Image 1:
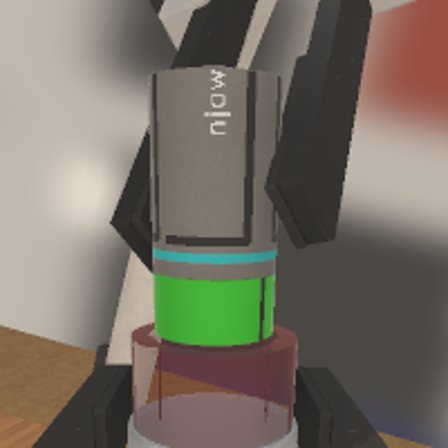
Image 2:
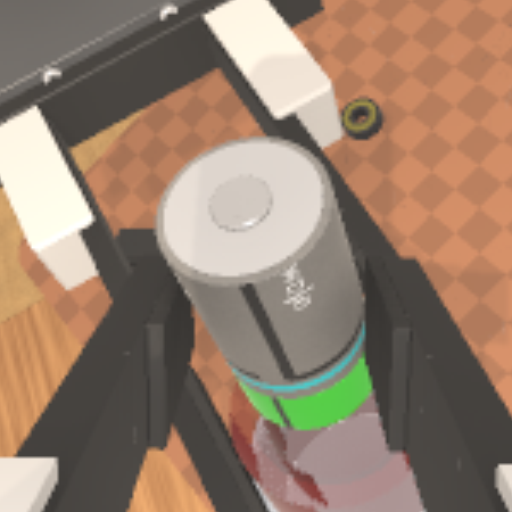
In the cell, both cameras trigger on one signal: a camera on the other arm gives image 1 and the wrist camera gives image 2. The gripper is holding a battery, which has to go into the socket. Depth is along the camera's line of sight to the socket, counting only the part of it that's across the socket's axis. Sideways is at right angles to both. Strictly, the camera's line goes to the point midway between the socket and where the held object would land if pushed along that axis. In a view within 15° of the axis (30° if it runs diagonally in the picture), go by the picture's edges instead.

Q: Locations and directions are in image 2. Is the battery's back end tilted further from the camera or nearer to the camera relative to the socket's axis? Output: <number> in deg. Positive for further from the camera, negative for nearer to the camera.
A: +1
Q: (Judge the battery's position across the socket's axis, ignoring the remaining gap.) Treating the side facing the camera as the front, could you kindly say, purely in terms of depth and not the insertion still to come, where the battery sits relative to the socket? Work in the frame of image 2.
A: Behind it
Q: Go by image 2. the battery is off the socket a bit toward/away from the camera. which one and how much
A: away, 8 mm
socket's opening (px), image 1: (214, 334)
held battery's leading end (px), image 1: (213, 331)
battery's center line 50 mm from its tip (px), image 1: (216, 77)
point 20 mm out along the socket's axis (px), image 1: (216, 247)
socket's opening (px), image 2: (332, 404)
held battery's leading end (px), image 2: (310, 364)
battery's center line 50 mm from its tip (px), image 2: (241, 205)
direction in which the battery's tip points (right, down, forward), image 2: [0.23, 0.53, 0.82]
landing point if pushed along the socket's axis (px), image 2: (312, 370)
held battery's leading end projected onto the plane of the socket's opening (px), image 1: (213, 343)
